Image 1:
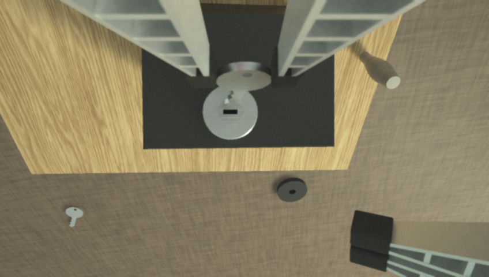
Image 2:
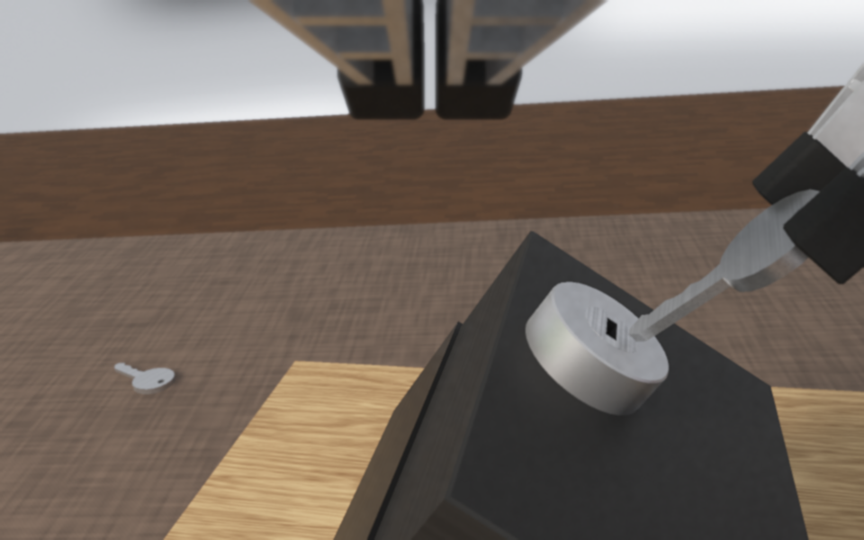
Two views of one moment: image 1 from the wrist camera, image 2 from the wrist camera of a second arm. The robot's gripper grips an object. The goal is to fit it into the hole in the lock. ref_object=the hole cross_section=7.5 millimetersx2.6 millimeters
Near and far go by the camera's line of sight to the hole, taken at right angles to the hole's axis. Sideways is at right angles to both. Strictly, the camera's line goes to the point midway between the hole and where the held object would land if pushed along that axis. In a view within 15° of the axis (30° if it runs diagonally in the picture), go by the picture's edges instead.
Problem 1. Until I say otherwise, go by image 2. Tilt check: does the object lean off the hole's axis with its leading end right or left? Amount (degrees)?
14° left

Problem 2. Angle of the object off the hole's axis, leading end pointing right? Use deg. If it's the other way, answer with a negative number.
-14

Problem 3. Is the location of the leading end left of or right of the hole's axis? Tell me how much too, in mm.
4 mm right

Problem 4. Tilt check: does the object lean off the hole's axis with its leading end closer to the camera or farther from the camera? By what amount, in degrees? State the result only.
3° farther

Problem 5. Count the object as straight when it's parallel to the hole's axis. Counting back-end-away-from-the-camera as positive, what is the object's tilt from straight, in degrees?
-3 degrees
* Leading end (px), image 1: (230, 103)
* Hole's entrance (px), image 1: (230, 111)
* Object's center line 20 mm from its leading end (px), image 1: (237, 90)
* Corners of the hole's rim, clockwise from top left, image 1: (223, 109), (237, 109), (237, 114), (223, 114)
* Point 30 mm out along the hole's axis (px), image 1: (233, 107)
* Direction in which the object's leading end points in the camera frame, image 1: [-0.20, 0.19, 0.96]
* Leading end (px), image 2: (632, 335)
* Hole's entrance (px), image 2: (611, 329)
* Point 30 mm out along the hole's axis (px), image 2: (705, 217)
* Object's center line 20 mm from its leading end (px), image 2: (712, 282)
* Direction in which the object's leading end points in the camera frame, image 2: [-0.64, 0.55, 0.54]
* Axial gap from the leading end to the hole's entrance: 1 mm
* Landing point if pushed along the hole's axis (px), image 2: (628, 340)
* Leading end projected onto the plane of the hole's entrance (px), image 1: (230, 103)

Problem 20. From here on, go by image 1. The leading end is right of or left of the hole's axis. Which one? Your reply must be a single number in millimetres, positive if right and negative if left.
0

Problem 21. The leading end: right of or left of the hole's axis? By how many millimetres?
0 mm
